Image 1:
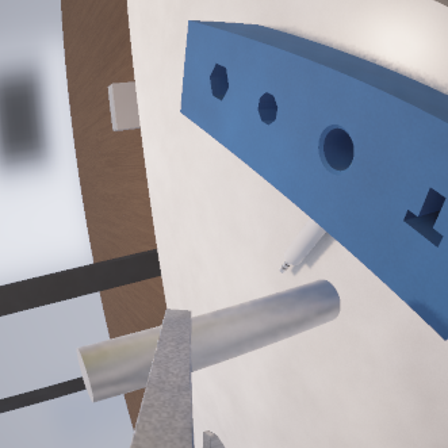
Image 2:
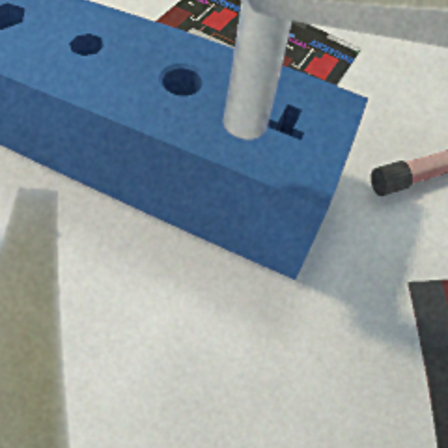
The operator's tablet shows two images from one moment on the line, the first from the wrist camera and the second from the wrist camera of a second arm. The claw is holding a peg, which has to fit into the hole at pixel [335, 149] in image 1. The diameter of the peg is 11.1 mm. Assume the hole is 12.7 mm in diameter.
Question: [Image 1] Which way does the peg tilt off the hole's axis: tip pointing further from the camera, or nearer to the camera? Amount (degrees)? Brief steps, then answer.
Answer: Tip at (325, 300)
50 mm back along its center line: (138, 360)
If it were straight, that would be at (138, 366)
The difference has a component of 2.0 px nearer to the camera
At about 1.48 px/mm, that's 2.0 / 1.48 = 1.4 mm
Its back end leans asin(1.4 / 50) = 2° that way, so its tip points further from the camera
So: further, 2°
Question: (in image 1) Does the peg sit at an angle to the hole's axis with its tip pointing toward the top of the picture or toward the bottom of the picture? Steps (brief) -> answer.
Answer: Tip at (325, 300)
50 mm back along its center line: (138, 360)
If it were straight, that would be at (138, 366)
The difference has a component of 7.2 px toward the top of the picture
At about 4.82 px/mm, that's 7.2 / 4.82 = 1.5 mm
Its back end leans asin(1.5 / 50) = 2° that way, so its tip points toward the bottom of the picture
So: down
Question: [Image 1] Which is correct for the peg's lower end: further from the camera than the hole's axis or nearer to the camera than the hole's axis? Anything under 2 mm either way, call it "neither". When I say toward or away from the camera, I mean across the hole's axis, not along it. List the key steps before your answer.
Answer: Image 1: tip at (325, 300), hole at (335, 149)
Image 2: tip at (245, 122), hole at (182, 79)
Let g be the gap along the axis, d the offset away from image 1's camera, and s the offset downward in image 1
s ≈ 39.2 mm
In image 1 it looks 5.5 mm out along the axis: 0.71 g + 0.69 d - 0.16 s = 5.5
In image 2 it looks 16.3 mm across the axis (right is positive): -0.95 d + 0.32 s = 16.3
Solving: g = 20.4 mm, d = -4.0 mm
So: nearer
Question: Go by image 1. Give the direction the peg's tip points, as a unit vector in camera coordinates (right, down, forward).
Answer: [0.87, -0.18, 0.47]
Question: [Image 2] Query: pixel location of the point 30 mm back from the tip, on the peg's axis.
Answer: (264, 23)
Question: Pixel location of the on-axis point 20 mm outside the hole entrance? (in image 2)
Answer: (185, 28)
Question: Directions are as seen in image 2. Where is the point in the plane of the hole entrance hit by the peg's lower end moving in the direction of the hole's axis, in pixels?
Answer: (235, 173)
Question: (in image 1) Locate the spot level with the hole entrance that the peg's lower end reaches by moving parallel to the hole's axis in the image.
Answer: (376, 279)
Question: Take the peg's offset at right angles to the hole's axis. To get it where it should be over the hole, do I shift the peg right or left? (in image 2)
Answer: left
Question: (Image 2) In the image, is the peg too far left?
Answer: No
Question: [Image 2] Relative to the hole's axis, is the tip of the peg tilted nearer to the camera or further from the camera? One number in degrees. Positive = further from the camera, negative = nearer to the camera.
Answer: -2
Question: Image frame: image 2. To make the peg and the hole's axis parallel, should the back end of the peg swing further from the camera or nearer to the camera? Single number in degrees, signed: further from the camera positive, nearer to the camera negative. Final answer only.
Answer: -2
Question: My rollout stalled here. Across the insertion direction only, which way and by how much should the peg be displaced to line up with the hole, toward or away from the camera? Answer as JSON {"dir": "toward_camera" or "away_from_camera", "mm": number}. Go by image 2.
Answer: {"dir": "away_from_camera", "mm": 34.7}
